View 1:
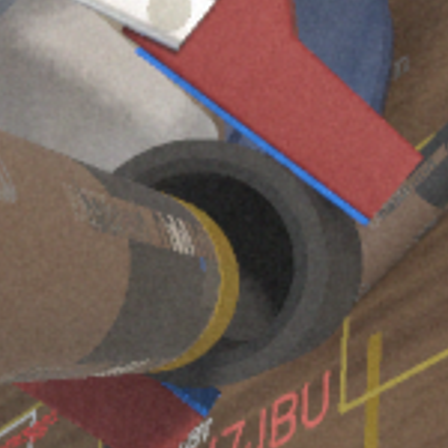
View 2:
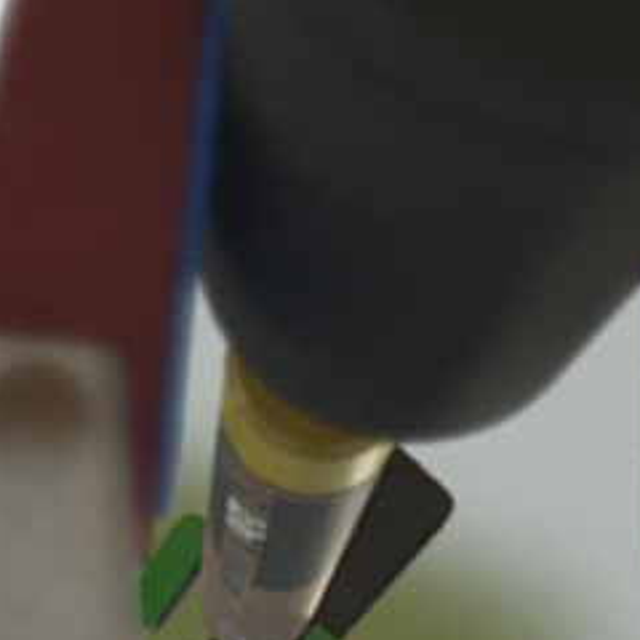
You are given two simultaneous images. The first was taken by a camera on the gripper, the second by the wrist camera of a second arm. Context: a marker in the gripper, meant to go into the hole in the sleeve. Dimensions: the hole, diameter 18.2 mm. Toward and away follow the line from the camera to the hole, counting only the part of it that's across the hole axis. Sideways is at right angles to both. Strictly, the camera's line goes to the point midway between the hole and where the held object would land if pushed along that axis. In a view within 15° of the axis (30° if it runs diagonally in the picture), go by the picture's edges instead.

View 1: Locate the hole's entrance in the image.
(196, 263)
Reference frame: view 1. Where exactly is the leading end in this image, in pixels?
(149, 283)
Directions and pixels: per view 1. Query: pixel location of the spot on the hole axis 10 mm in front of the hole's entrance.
(180, 263)
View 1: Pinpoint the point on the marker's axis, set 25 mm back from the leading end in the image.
(93, 274)
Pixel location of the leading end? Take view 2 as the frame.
(322, 361)
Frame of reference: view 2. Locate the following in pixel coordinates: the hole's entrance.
(395, 243)
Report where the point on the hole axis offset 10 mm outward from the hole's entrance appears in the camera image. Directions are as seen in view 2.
(371, 298)
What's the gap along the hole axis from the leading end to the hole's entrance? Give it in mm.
28.6 mm
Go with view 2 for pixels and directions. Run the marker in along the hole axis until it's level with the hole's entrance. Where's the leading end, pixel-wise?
(378, 222)
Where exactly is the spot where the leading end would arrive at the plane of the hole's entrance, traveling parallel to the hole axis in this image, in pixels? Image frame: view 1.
(199, 279)
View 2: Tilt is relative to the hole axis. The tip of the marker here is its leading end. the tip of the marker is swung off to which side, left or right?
left
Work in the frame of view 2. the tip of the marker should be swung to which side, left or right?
right
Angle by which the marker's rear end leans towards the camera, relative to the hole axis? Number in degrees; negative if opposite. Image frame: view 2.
0.6
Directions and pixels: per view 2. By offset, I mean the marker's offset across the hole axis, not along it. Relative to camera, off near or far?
Far
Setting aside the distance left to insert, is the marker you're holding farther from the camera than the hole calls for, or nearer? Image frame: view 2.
Farther
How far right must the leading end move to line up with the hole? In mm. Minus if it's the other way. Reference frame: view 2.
1.4
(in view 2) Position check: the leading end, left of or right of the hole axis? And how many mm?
1.4 mm left
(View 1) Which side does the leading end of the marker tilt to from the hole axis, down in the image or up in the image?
Down
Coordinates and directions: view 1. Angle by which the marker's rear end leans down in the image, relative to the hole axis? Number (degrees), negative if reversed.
-2.1
